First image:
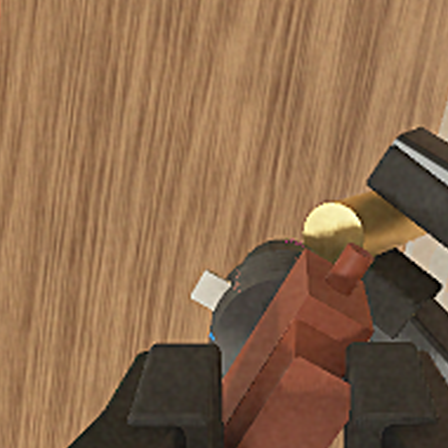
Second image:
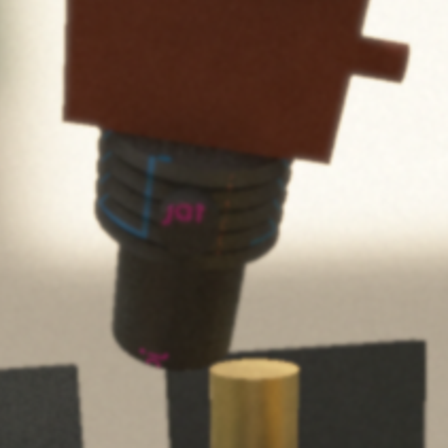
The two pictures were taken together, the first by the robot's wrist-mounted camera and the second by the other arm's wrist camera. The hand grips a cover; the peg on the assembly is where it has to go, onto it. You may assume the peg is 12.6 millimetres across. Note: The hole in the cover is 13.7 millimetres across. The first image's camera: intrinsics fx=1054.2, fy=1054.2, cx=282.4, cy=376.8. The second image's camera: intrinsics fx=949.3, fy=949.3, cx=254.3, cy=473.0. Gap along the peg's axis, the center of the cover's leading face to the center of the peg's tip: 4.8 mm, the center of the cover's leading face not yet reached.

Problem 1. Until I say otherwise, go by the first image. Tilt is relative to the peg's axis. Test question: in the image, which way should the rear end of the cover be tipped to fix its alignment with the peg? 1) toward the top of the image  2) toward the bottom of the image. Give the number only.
1
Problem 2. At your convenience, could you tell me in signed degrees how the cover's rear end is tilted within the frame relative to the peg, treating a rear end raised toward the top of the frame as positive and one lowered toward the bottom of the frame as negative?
-16.6°
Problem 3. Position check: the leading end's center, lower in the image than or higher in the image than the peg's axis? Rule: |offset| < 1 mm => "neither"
Lower
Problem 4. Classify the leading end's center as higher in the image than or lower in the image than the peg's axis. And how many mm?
4.7 mm lower
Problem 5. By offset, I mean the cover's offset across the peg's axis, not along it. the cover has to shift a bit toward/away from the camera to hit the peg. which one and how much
toward, 11.0 mm
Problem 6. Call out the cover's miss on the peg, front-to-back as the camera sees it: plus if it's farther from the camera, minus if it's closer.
+11.0 mm
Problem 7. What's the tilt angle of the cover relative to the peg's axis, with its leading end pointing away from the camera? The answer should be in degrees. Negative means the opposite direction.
23.6
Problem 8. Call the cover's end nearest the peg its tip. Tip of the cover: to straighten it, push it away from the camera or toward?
Toward
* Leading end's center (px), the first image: (282, 282)
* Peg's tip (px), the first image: (333, 236)
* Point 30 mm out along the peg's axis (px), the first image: (255, 263)
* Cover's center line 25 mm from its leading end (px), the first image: (283, 329)
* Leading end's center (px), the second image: (172, 333)
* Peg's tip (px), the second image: (254, 368)
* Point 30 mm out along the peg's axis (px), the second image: (253, 147)
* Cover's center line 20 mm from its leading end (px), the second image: (188, 210)
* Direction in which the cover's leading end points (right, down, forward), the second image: [-0.17, 0.69, 0.70]
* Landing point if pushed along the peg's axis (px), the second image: (173, 366)
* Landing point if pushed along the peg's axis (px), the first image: (294, 277)
